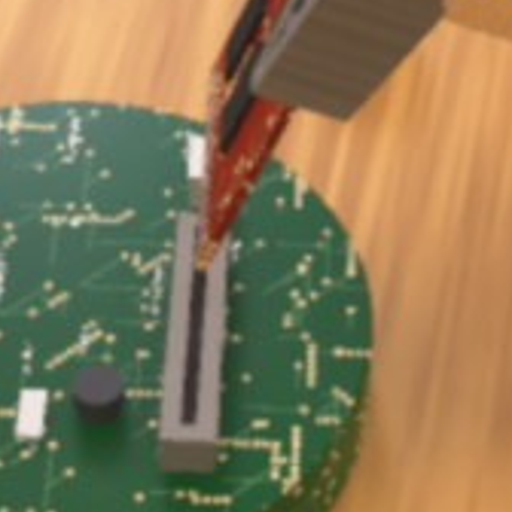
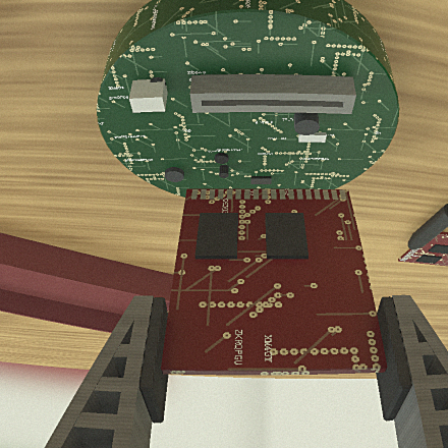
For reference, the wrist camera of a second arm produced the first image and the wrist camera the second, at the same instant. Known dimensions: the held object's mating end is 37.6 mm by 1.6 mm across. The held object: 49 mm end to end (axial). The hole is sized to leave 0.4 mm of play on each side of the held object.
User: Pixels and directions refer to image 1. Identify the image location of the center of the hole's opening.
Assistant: (196, 321)
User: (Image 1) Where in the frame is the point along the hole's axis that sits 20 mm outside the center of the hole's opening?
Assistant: (194, 225)
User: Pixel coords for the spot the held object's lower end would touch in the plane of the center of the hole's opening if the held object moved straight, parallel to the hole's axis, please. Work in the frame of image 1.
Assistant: (208, 311)
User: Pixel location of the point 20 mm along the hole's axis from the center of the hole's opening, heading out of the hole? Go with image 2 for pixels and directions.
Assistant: (275, 163)
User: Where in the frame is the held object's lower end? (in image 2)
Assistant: (268, 190)
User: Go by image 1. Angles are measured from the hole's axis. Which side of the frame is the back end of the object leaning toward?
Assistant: Right
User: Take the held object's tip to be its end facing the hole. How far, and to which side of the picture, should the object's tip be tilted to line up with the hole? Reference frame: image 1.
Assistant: 20.7° to the right
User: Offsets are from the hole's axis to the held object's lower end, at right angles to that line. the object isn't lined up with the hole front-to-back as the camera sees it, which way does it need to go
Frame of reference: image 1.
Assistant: forward, toward the camera
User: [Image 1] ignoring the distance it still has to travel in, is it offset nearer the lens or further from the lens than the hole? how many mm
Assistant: further from the lens, 1.9 mm
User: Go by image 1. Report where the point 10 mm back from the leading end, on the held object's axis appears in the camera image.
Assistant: (234, 118)
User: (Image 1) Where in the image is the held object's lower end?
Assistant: (207, 168)
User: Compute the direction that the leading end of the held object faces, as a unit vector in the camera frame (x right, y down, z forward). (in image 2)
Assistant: [0.00, -0.71, 0.70]
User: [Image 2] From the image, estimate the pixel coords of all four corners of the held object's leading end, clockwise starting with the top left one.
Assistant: (187, 188), (348, 189), (347, 194), (187, 194)
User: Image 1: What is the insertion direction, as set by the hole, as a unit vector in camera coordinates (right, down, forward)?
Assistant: [0.04, 0.66, 0.75]
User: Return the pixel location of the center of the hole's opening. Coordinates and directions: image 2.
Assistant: (273, 102)
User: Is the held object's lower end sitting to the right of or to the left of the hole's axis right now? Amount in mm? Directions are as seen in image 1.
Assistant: right, 1.8 mm
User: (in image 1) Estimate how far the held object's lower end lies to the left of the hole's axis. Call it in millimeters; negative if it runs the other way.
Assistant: -1.8
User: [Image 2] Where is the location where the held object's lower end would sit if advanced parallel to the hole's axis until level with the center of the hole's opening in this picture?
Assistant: (265, 98)
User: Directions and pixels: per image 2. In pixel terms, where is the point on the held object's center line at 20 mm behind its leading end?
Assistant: (270, 251)
